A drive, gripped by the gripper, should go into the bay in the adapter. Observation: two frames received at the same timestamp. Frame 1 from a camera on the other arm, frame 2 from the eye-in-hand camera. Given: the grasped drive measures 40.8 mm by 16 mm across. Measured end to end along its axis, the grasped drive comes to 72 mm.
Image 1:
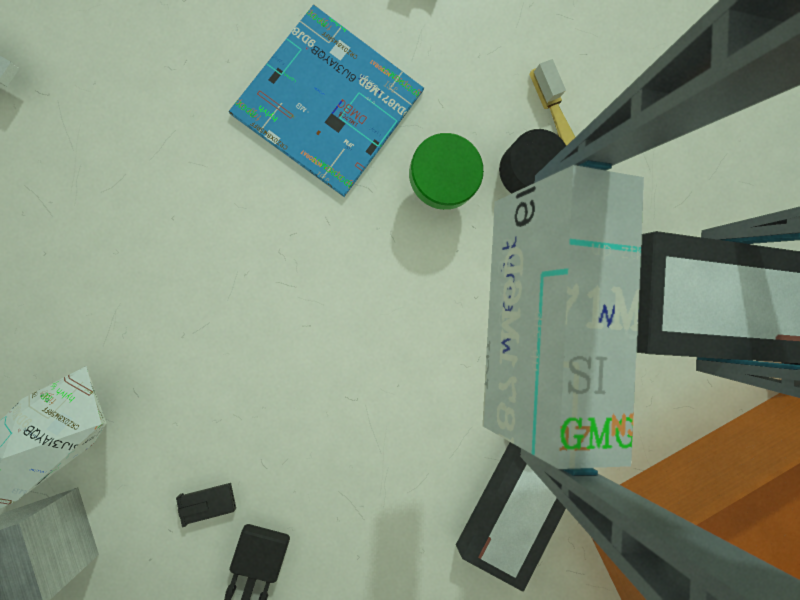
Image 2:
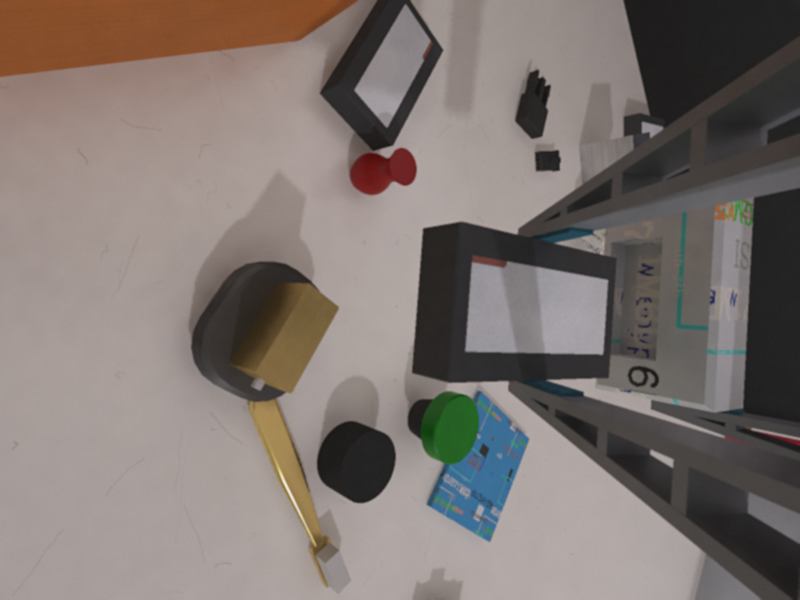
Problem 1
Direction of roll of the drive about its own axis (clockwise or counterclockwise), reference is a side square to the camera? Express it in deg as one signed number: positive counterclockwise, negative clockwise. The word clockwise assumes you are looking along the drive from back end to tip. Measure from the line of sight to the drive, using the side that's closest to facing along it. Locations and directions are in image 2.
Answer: 2
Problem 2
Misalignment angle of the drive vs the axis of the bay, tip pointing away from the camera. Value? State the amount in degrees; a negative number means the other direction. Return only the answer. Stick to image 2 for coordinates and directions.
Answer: 1
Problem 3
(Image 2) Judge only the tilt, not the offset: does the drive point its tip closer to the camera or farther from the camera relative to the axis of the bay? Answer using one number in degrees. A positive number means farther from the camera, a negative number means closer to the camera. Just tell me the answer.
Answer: 1
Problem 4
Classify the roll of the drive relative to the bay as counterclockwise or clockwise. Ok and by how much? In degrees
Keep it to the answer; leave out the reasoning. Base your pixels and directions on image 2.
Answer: 0 deg
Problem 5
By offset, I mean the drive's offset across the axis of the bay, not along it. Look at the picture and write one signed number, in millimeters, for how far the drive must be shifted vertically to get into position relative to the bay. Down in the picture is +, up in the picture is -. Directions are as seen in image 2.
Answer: -8.1 mm
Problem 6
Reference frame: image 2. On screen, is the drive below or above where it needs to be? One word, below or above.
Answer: below
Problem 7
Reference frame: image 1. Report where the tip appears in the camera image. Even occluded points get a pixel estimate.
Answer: (633, 293)
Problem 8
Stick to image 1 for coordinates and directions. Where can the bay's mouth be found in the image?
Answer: (576, 312)
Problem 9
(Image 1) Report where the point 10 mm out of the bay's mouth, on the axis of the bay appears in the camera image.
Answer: (601, 314)
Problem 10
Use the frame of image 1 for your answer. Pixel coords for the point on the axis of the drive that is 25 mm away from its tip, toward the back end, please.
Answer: (692, 298)
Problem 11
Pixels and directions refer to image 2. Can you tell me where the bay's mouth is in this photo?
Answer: (632, 298)
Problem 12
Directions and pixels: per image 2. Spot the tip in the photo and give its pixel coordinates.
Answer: (592, 316)
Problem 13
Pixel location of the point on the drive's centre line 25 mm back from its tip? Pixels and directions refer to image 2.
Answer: (547, 312)
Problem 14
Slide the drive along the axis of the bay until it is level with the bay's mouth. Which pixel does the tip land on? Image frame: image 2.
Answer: (629, 319)
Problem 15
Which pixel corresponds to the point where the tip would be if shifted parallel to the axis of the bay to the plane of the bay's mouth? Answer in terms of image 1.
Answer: (575, 288)
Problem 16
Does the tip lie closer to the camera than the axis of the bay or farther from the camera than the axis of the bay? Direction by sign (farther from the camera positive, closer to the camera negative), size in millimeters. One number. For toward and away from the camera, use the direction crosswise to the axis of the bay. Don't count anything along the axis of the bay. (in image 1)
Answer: 1.2
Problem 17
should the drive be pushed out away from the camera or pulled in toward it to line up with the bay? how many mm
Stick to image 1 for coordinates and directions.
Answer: pulled in toward the camera, 1.2 mm
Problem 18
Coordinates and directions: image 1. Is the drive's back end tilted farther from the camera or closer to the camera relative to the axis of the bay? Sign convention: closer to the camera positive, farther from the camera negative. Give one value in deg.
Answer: 1
